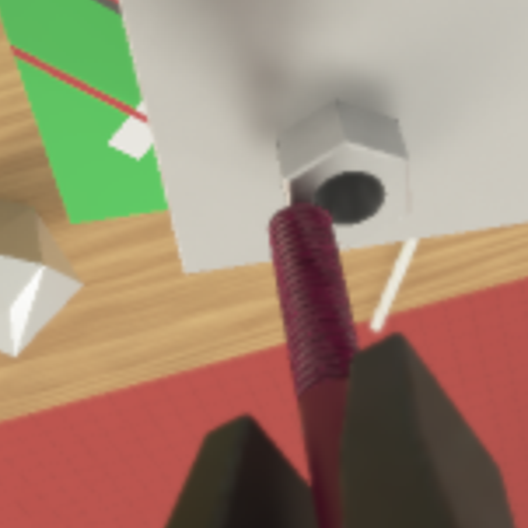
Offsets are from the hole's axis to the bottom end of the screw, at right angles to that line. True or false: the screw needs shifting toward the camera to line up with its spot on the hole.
True
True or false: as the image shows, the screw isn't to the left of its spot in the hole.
False
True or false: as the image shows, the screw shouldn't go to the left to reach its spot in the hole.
True
